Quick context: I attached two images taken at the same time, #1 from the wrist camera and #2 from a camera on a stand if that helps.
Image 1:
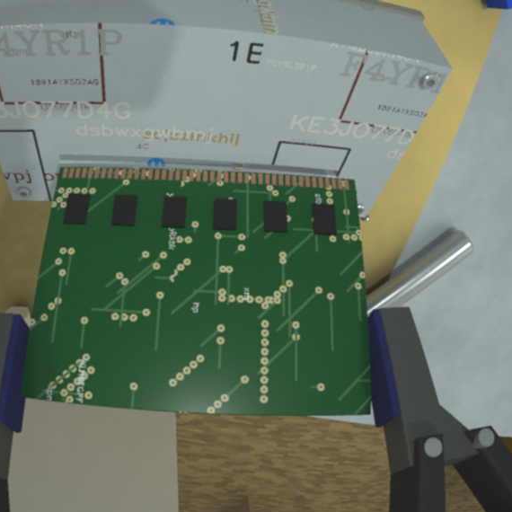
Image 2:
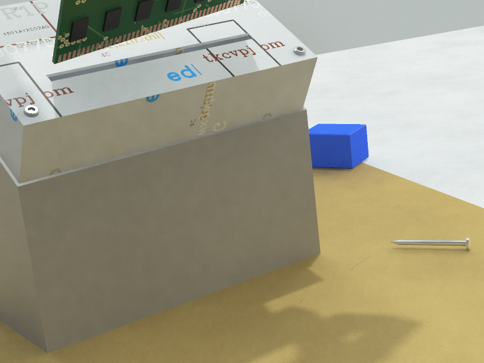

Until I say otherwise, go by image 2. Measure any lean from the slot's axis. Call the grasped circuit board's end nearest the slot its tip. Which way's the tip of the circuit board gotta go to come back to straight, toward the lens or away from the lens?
Toward
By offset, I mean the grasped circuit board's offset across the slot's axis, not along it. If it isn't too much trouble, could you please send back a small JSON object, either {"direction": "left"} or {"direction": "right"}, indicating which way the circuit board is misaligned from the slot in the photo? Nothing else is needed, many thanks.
{"direction": "left"}
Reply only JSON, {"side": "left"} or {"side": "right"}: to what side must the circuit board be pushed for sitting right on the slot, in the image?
{"side": "right"}
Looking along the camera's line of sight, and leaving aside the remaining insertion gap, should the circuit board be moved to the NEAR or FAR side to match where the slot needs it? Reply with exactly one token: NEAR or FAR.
NEAR
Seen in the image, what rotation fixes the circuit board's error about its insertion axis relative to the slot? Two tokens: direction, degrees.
clockwise 5
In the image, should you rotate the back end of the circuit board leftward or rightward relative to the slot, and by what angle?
Leftward, 3°
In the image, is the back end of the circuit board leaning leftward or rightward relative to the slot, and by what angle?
Rightward, 3°
